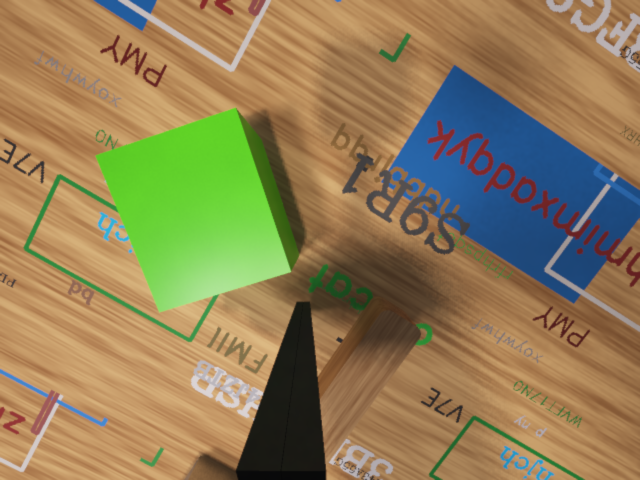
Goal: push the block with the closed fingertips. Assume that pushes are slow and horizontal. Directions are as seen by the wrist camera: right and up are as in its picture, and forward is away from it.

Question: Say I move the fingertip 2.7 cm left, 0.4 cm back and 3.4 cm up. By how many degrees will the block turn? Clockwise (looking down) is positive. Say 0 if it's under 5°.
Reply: 0

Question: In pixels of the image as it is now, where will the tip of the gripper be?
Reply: [254, 253]

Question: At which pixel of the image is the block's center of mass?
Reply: [216, 214]

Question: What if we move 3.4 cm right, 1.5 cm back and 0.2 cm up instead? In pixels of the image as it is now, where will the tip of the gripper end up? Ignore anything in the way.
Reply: [369, 317]

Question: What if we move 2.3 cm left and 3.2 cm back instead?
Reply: [245, 335]

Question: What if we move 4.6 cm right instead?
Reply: [384, 312]
